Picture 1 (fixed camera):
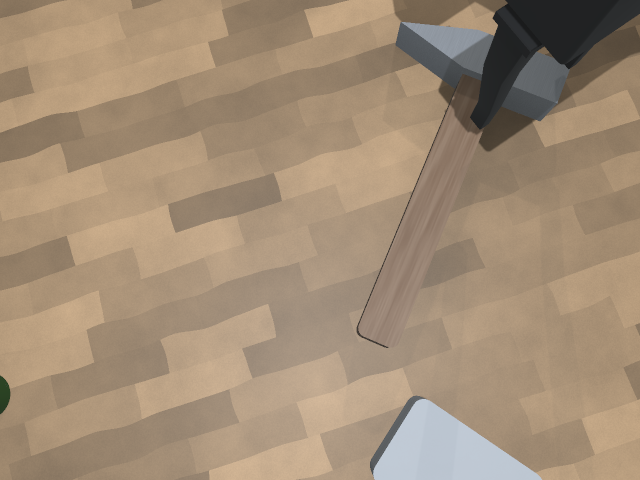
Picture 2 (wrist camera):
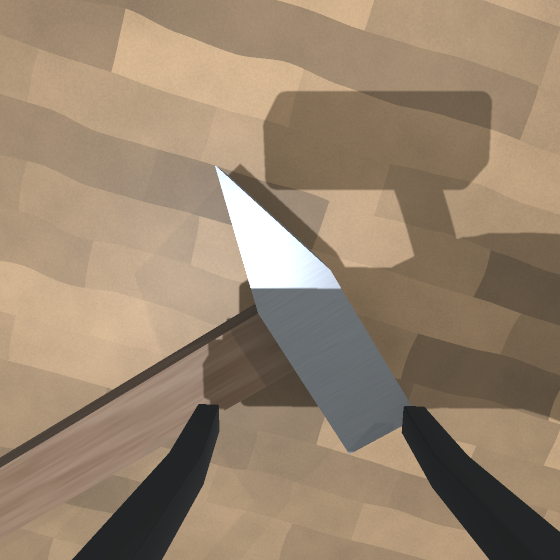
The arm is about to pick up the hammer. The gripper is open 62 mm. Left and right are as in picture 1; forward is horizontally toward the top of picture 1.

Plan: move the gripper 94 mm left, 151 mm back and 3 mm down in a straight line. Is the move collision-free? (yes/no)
yes
